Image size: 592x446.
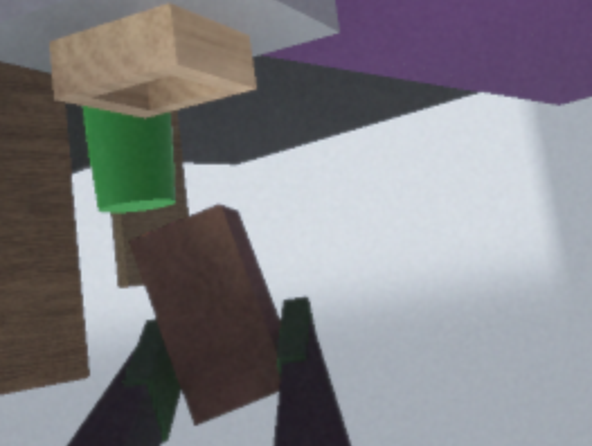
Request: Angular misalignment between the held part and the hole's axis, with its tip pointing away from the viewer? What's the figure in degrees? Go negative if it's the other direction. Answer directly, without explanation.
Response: +2

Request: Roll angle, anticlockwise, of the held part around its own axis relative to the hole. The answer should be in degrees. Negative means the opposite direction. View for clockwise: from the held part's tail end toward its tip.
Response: -20

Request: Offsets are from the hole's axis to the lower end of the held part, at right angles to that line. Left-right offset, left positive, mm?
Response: -2.4 mm

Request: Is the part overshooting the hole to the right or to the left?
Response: right

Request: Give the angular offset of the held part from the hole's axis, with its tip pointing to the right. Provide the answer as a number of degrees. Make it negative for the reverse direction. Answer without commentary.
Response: -13

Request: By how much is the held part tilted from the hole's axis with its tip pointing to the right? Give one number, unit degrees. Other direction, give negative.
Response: -13

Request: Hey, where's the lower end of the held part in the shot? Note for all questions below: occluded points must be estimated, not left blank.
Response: [186, 224]

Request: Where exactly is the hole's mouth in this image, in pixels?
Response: [159, 94]

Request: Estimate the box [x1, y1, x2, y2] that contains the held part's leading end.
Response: [128, 202, 238, 243]

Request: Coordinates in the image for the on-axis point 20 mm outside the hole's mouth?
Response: [169, 185]

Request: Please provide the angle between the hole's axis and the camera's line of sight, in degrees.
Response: 76 degrees

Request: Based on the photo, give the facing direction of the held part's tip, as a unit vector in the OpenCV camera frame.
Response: [-0.37, -0.91, 0.17]

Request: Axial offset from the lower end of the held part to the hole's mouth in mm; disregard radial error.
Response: 28.6 mm

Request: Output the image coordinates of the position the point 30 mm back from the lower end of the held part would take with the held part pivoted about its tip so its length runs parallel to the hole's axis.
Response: [202, 372]

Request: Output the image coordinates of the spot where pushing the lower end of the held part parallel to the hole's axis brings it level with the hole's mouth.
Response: [170, 90]

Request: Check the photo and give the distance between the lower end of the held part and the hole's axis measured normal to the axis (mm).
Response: 3.0 mm
